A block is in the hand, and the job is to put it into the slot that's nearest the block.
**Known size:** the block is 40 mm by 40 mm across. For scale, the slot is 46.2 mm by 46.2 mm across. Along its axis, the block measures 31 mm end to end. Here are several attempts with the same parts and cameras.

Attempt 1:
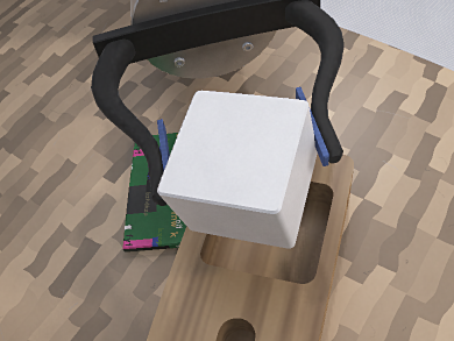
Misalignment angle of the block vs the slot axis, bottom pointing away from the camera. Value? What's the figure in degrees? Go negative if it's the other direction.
6
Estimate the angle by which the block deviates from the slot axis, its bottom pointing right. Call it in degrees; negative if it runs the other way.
8
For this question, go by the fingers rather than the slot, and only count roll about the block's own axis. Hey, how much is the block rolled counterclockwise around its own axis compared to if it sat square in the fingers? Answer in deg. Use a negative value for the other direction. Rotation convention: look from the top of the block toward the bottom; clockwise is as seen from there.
-29
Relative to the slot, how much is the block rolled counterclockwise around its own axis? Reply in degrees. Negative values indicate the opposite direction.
-1
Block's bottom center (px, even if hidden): (253, 189)
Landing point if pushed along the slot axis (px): (258, 219)
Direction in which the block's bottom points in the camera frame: [0.09, 0.42, 0.90]

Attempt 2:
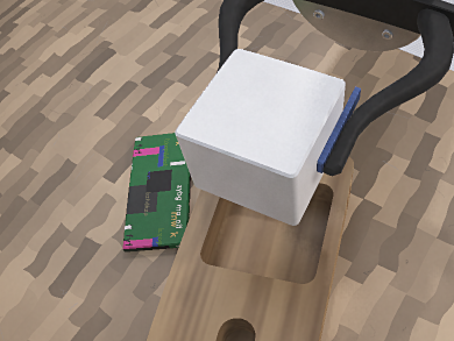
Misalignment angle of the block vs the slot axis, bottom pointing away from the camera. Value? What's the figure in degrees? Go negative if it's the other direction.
3
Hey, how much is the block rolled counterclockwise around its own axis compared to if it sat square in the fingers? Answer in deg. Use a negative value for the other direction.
0
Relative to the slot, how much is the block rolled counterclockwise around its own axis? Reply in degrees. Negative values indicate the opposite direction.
-11
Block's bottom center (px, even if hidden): (268, 161)
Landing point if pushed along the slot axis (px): (273, 207)
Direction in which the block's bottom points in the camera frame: [-0.02, 0.48, 0.88]

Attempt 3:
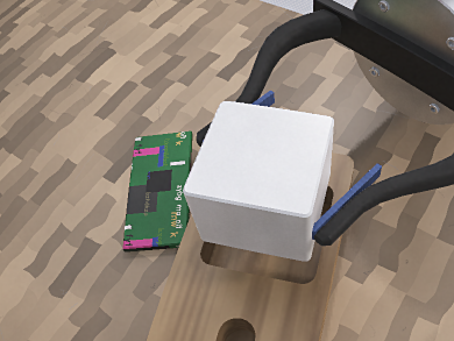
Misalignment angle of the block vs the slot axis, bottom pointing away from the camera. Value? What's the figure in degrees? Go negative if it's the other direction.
0
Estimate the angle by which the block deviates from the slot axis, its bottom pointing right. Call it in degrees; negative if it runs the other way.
0
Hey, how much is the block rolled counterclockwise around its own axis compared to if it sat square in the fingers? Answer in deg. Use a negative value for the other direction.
31
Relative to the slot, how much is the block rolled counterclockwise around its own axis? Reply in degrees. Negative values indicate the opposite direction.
0
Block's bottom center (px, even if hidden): (267, 204)
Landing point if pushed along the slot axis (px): (270, 227)
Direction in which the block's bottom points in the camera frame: [-0.02, 0.54, 0.84]

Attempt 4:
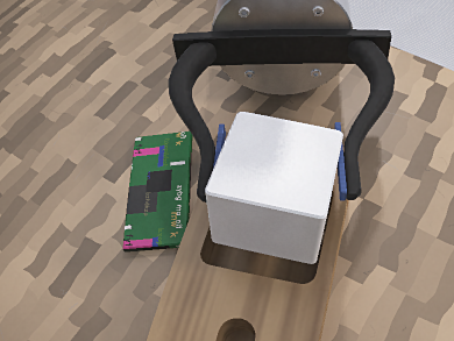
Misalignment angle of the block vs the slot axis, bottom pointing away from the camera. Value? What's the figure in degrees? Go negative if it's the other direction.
-3
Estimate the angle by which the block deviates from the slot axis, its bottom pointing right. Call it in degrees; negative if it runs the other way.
-6
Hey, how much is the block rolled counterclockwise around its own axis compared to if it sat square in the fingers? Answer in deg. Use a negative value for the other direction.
-12
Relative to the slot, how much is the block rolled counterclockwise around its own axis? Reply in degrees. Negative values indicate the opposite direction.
1
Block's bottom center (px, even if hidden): (274, 211)
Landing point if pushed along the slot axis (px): (275, 219)
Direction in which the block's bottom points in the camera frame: [-0.11, 0.59, 0.80]

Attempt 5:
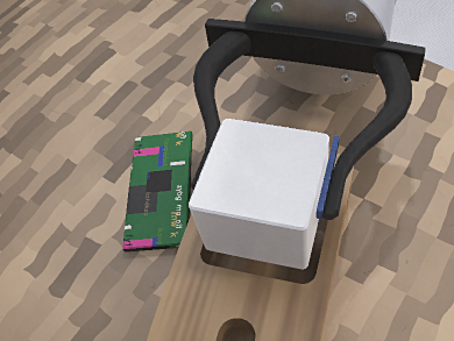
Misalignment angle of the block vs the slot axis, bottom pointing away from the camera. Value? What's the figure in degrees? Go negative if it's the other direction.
0
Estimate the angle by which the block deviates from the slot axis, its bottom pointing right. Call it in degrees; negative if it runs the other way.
0
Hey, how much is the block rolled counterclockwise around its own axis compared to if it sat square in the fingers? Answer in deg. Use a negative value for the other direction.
0
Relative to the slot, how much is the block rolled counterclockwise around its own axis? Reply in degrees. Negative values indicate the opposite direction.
0
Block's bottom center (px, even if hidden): (267, 215)
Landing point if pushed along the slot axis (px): (268, 222)
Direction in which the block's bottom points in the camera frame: [-0.02, 0.53, 0.85]

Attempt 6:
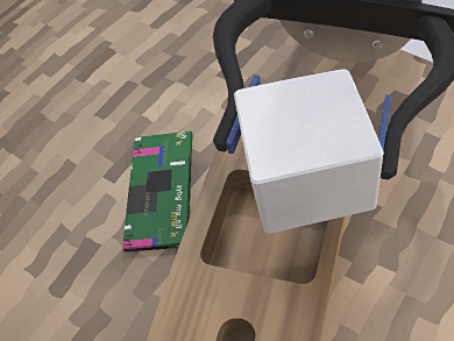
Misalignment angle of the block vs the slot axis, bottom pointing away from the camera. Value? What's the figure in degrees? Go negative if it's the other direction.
0
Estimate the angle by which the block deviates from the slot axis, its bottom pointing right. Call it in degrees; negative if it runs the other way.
3
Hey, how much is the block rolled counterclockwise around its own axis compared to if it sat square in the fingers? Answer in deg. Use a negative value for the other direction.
25
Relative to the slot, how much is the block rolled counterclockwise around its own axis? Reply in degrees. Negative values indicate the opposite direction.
25
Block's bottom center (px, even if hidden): (308, 176)
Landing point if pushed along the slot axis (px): (308, 210)
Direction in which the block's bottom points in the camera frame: [0.03, 0.53, 0.85]

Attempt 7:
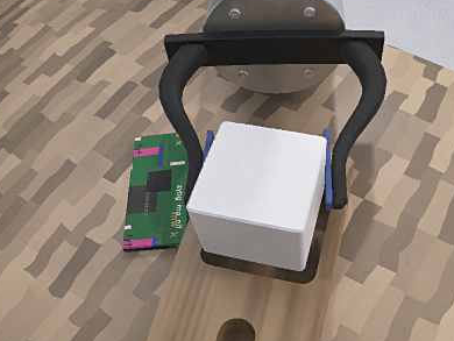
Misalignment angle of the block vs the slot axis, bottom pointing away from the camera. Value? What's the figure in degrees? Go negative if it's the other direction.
0
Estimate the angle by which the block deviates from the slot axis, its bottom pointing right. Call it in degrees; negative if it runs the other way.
0
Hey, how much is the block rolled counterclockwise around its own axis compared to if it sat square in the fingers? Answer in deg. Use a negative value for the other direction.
-13
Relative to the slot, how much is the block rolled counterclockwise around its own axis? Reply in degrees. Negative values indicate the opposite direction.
0
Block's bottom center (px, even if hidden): (265, 217)
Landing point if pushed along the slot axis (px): (266, 222)
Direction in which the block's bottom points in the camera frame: [-0.02, 0.53, 0.85]
